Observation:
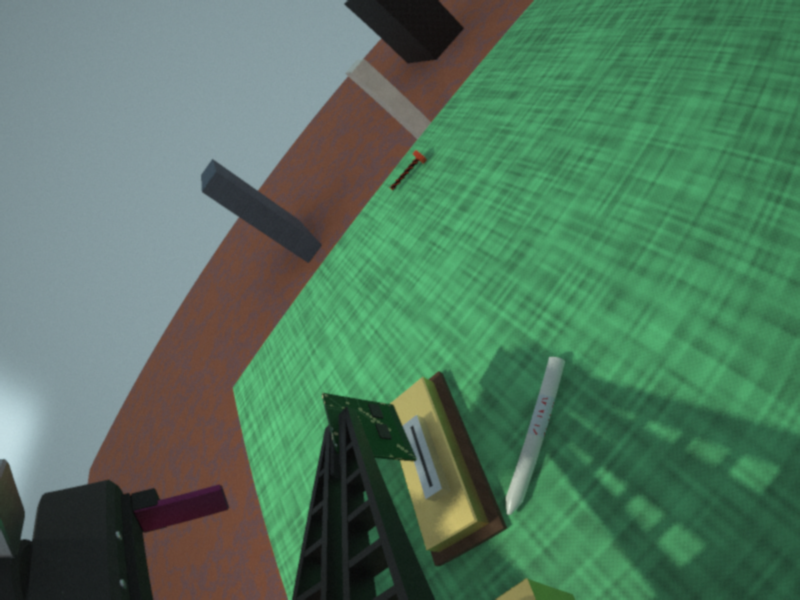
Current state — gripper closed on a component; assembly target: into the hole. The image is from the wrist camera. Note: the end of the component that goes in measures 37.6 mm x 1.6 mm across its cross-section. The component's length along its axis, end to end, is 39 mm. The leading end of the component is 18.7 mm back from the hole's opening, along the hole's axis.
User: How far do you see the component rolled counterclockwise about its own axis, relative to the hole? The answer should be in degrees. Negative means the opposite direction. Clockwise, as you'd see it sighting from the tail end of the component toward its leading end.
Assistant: +8

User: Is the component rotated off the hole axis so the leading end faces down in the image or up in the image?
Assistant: Up

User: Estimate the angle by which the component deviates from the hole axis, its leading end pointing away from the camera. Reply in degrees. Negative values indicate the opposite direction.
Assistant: -12

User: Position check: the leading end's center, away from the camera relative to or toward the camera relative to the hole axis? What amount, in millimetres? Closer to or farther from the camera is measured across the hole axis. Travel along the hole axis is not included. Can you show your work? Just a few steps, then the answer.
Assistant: Leading end at (404, 431), hole at (421, 455)
Gap along the axis ≈ 18.7 mm
Pushed straight in, it lands at (429, 442)
Its miss has a component of 2.6 px toward the camera
Scale that way ≈ 1.43 px/mm
Offset = 2.6 / 1.43 = 1.8 mm
Answer: 1.8 mm toward
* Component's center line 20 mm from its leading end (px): (366, 426)
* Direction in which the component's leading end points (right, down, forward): [0.87, 0.25, 0.42]
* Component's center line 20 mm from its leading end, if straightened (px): (374, 418)
